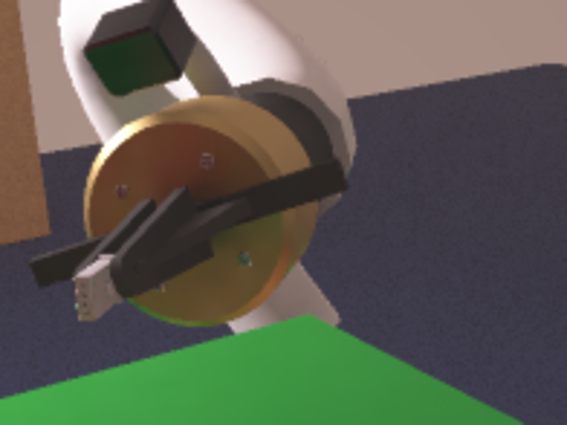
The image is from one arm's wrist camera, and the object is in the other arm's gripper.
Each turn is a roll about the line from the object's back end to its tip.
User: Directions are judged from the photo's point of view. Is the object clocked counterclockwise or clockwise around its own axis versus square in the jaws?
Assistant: Clockwise
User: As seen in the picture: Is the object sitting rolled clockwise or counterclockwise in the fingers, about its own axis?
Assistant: Clockwise
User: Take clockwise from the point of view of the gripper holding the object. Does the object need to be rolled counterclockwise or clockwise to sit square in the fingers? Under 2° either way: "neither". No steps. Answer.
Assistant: Clockwise
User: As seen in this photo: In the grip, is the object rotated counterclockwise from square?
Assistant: No
